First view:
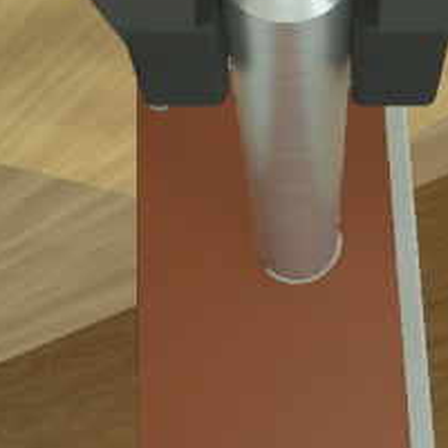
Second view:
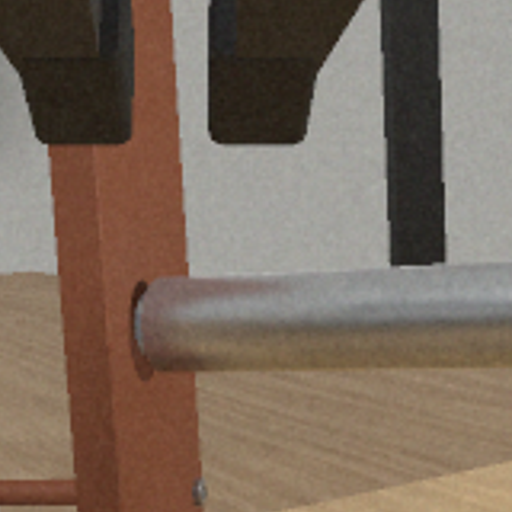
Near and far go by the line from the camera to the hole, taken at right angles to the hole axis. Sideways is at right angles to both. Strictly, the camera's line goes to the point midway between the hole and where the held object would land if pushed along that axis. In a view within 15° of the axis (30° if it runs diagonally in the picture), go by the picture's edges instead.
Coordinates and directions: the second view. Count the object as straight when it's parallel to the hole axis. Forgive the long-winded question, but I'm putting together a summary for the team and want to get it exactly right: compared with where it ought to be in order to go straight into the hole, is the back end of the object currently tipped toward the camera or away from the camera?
Toward
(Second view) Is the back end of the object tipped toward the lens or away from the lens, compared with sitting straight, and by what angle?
Toward the lens, 9.2°
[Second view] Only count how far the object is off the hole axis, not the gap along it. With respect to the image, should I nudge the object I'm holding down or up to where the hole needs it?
down
